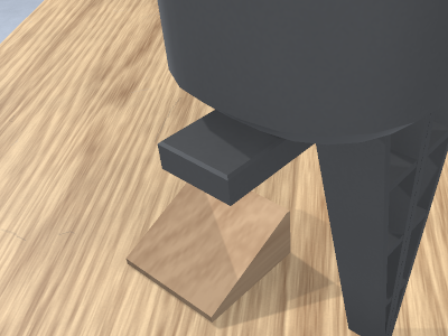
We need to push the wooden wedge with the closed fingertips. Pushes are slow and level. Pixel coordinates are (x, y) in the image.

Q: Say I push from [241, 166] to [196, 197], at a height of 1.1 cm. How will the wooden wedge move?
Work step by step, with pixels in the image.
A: In the image, it goes mostly left.
The center of mass is at [217, 235]. Projected to the push's height, it's at [217, 230].
The push's line passes above the center of mass.
Pushing left, above the center of mass, turns it counterclockwise.
Answer: It slides, and turns counterclockwise by about 20° (seen from above).
